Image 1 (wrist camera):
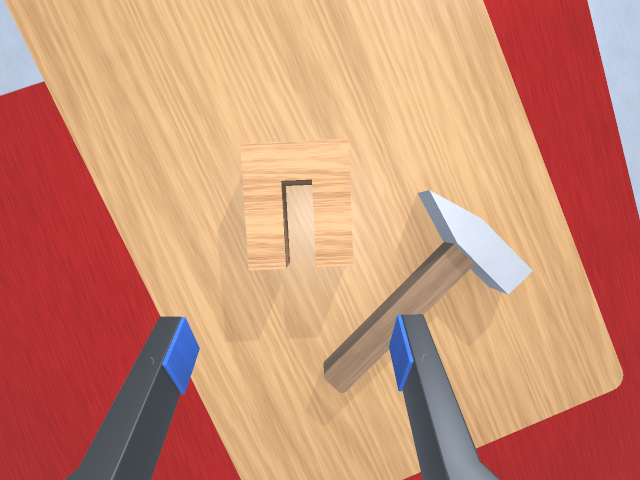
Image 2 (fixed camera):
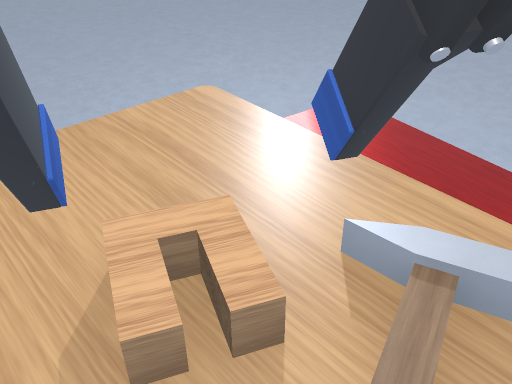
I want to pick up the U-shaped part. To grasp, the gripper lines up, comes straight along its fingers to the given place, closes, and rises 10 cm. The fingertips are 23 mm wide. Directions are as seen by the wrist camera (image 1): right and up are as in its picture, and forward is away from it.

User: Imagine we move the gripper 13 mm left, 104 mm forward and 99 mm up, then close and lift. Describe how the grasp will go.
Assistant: A finger hits the U-shaped part on the way in.
